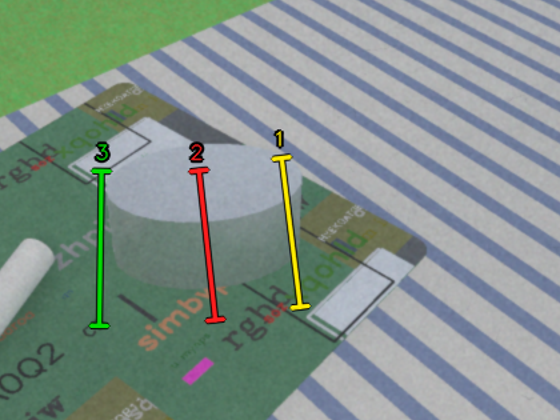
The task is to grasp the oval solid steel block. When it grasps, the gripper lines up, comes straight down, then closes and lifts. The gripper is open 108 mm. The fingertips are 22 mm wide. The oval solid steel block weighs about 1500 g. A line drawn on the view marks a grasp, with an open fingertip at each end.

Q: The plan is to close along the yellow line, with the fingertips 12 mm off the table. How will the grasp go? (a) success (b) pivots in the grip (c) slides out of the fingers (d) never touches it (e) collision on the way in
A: c
